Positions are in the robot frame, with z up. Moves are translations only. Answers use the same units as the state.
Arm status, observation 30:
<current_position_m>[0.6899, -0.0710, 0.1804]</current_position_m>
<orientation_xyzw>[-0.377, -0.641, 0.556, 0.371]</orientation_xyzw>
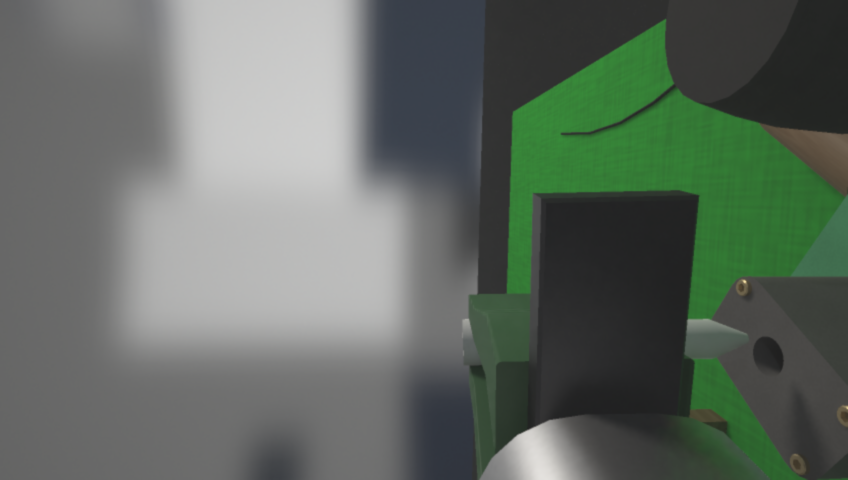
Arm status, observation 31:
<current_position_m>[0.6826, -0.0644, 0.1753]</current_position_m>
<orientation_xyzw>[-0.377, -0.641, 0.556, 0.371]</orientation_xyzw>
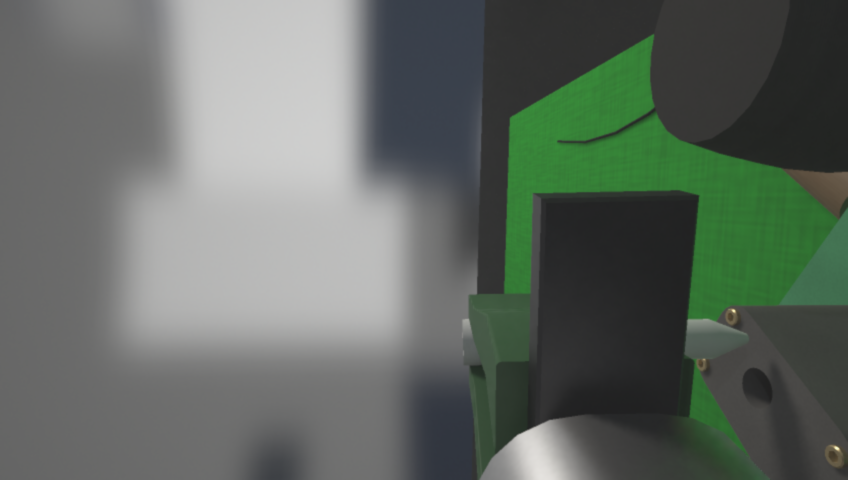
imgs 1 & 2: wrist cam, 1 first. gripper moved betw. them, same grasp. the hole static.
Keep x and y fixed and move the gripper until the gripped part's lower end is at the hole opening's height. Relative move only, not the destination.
[0.0000, 0.0000, -0.0066]

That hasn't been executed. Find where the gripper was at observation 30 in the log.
[0.6899, -0.0710, 0.1804]

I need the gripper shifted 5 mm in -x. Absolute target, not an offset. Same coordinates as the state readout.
[0.6776, -0.0644, 0.1753]
